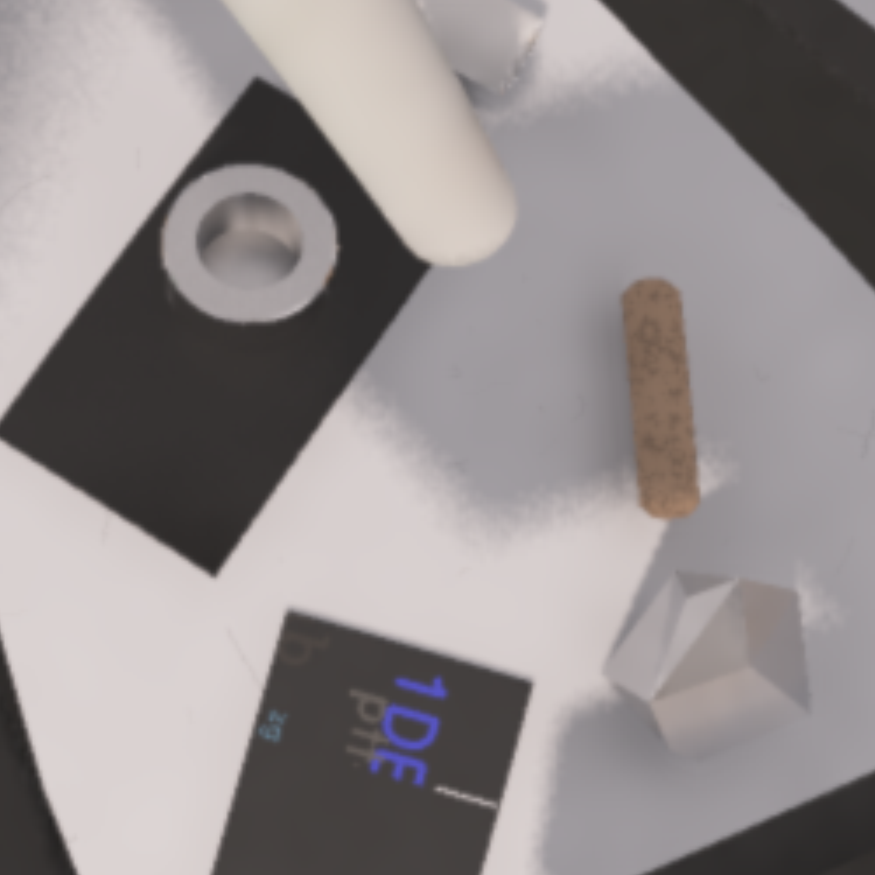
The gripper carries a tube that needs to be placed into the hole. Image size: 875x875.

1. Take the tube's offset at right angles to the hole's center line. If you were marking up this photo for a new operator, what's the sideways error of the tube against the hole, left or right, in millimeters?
Right, 26 mm
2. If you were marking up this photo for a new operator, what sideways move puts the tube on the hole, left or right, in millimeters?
Left, 26 mm
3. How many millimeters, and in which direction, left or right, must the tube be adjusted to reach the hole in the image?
26 mm, left
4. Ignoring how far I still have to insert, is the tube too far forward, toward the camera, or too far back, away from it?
It's too far forward.
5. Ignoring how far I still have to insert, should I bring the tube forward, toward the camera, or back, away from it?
I should bring it back.
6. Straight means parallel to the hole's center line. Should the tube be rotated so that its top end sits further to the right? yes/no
yes
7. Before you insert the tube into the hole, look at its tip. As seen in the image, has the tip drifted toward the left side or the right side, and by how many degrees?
The right side, 21 degrees
